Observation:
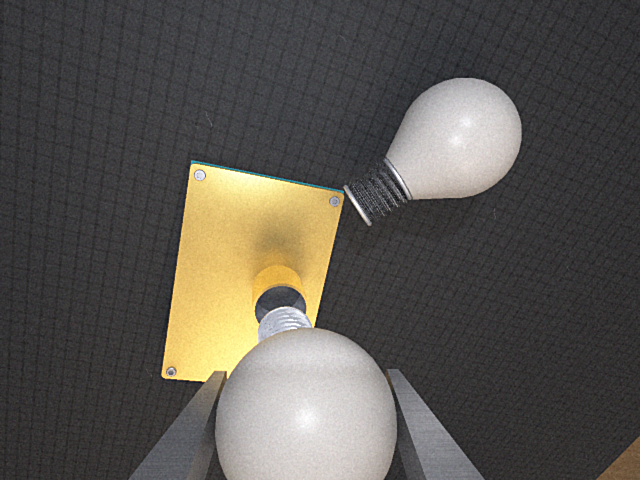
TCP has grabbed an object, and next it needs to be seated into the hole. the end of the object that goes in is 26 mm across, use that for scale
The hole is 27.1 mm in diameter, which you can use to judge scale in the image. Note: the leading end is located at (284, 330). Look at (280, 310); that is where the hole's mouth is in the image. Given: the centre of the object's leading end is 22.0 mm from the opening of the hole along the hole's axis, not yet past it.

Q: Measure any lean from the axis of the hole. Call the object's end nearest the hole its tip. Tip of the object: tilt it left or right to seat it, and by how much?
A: Right by 2°
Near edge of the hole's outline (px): (276, 286)
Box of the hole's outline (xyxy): [254, 285, 306, 333]
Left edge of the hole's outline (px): (255, 315)
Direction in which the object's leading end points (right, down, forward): [-0.21, -0.26, 0.94]
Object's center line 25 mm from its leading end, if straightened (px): (289, 360)
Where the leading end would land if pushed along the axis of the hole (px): (280, 310)
